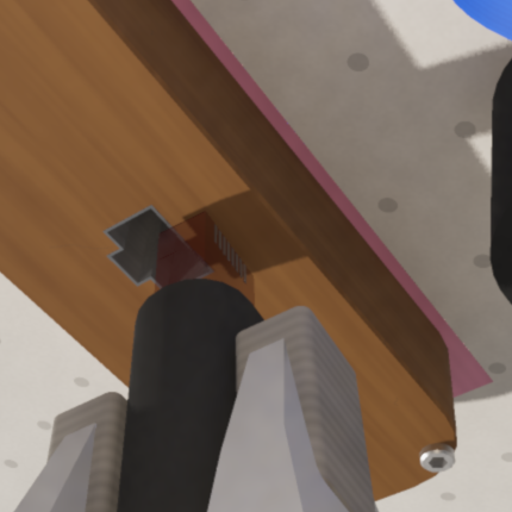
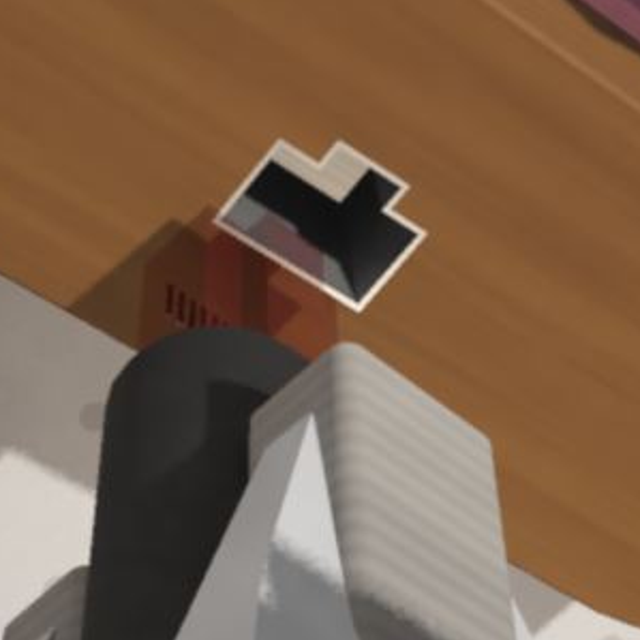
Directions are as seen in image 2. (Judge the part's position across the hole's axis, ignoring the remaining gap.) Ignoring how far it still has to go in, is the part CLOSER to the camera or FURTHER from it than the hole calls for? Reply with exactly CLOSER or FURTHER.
FURTHER
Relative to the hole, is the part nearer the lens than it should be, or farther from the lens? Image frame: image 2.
Farther
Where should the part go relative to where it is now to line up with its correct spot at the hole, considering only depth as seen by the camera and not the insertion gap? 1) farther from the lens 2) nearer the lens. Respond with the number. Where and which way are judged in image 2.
2
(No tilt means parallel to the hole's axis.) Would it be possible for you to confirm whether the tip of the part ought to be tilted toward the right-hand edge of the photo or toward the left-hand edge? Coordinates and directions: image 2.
It ought to be tilted toward the left-hand edge.
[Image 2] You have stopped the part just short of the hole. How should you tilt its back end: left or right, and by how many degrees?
Right, 4°
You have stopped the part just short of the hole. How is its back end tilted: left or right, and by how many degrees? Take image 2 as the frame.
Left, 4°
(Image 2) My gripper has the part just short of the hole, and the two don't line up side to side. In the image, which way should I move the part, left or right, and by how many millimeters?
Right, 5.8 mm
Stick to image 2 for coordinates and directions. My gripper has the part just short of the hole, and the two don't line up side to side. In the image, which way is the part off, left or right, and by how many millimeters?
Left, 5.8 mm
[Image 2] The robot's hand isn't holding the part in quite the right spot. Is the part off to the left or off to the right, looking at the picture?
It's off to the left.
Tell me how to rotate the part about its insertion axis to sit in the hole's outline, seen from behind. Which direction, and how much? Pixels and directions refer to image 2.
Counterclockwise, 5 degrees
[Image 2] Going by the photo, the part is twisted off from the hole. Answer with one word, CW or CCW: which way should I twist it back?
CCW
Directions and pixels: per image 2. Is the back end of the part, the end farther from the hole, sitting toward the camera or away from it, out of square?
Away from it
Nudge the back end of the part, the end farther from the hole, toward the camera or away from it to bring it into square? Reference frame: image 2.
Toward the camera
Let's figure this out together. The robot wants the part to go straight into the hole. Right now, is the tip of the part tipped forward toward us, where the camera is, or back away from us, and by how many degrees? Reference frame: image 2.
Forward toward us, 5 degrees.
